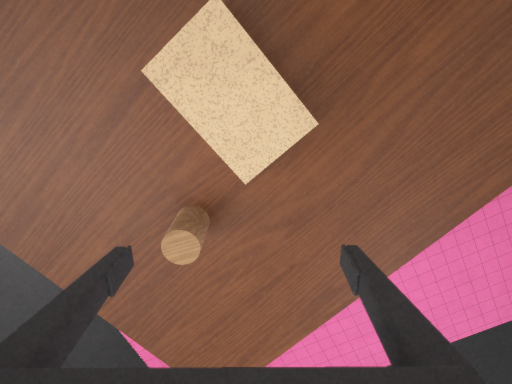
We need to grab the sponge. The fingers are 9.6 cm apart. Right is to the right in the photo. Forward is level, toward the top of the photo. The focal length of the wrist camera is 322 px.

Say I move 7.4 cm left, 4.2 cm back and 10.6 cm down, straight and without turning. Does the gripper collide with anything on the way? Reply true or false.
false

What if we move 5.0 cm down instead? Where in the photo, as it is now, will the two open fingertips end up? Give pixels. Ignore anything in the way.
(162, 213) and (320, 212)

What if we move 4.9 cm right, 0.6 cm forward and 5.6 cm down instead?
(242, 200) and (397, 199)

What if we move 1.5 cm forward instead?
(128, 226) and (343, 225)

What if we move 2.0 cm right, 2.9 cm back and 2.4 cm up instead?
(168, 345) and (395, 344)

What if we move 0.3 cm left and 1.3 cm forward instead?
(122, 230) and (335, 229)

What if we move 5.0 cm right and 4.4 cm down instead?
(244, 217) and (406, 215)
